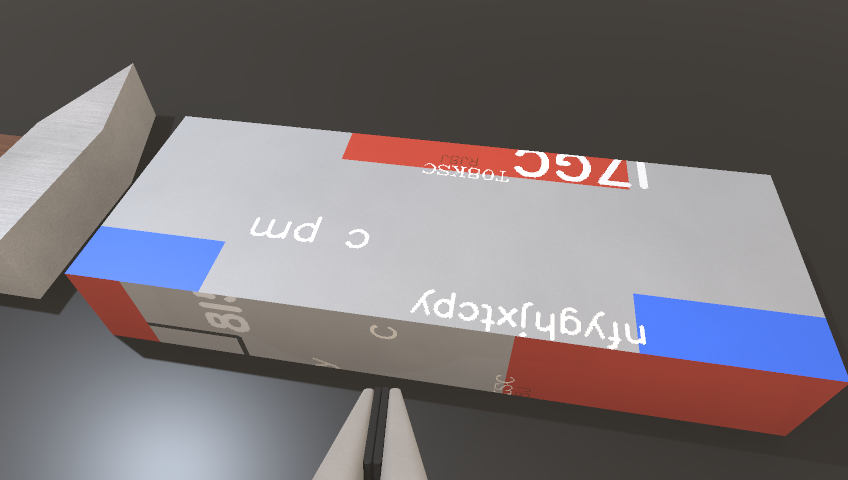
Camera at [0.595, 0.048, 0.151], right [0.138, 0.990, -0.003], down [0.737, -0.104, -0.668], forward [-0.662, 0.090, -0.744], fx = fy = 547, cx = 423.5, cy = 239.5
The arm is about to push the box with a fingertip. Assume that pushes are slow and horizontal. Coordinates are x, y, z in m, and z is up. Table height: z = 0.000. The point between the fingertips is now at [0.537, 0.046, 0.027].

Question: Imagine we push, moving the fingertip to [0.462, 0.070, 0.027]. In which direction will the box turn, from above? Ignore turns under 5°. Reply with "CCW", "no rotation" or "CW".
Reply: CW

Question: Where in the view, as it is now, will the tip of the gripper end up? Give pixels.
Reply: [435, 187]
